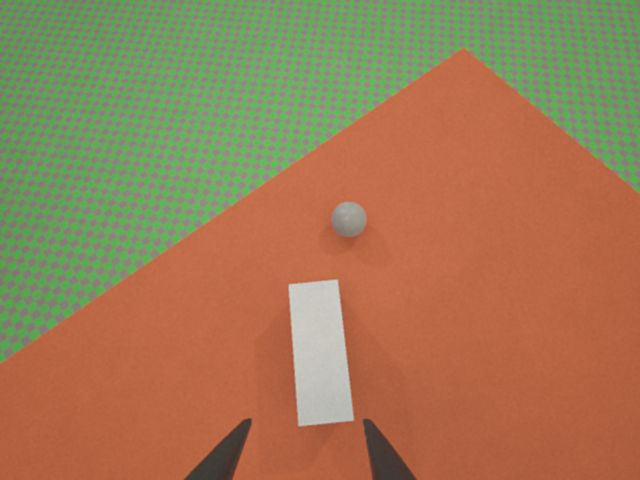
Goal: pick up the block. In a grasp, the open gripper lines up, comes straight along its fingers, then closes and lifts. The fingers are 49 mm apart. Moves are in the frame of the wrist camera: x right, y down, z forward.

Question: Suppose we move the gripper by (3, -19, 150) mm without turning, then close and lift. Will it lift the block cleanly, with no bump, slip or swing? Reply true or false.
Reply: true

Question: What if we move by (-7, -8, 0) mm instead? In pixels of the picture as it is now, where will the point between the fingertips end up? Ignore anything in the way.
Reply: (291, 404)

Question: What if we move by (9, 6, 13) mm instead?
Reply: (327, 418)

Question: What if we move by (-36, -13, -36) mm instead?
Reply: (194, 442)

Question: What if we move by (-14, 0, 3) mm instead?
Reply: (277, 418)
